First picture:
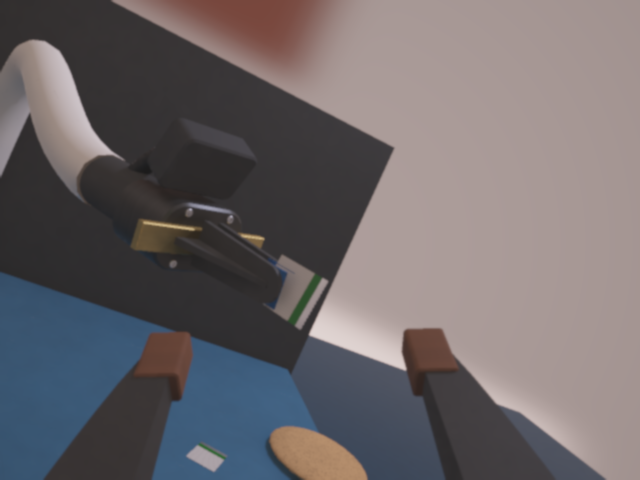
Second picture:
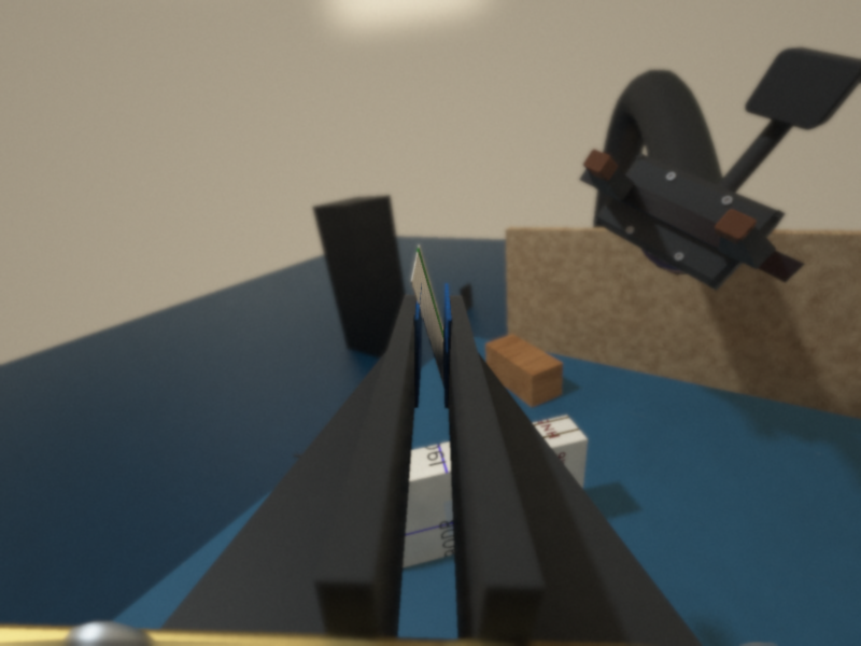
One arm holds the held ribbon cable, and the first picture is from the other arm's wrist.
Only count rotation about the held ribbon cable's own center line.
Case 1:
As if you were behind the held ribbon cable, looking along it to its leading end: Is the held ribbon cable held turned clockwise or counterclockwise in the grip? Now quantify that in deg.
Counterclockwise, 16 deg
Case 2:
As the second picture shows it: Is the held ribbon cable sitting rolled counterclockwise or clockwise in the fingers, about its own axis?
Counterclockwise
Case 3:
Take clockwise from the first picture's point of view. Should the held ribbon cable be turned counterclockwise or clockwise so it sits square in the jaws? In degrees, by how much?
Counterclockwise, 16 deg
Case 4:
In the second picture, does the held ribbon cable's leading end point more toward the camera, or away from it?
Away
